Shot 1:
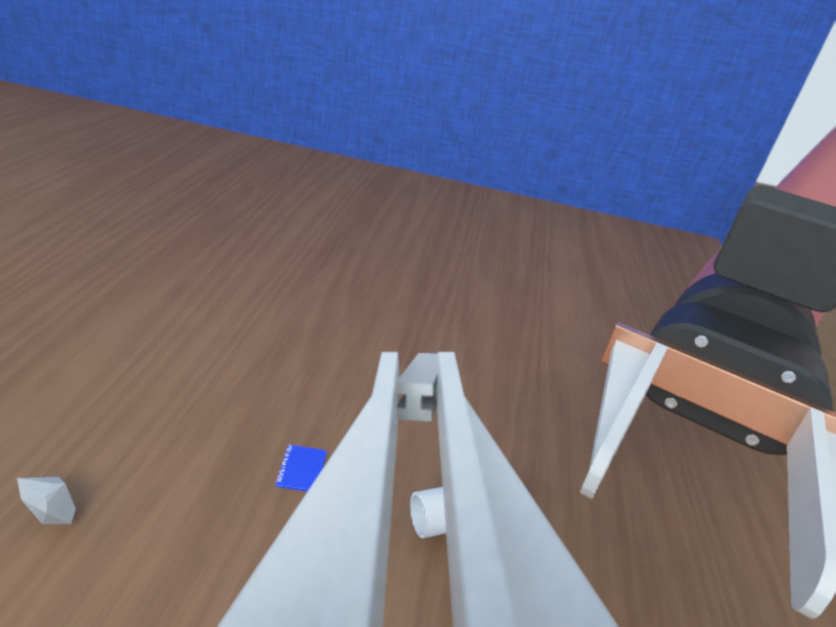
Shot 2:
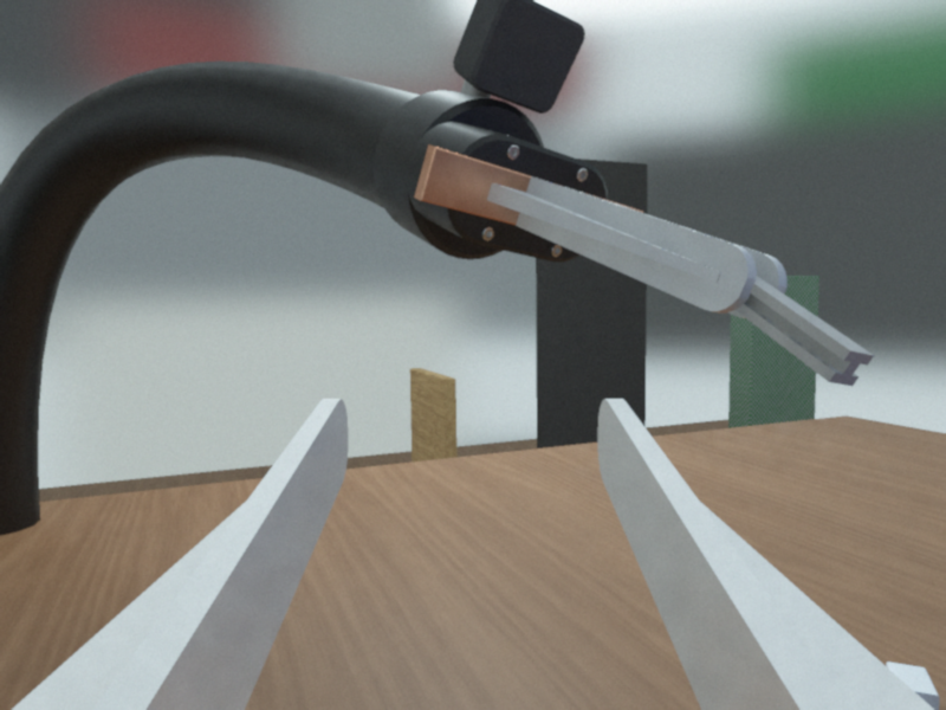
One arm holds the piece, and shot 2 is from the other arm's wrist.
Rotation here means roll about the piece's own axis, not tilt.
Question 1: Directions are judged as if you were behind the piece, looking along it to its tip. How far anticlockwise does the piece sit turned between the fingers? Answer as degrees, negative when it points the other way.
-2.0

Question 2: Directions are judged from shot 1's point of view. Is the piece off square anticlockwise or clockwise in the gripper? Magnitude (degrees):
2.0 degrees clockwise
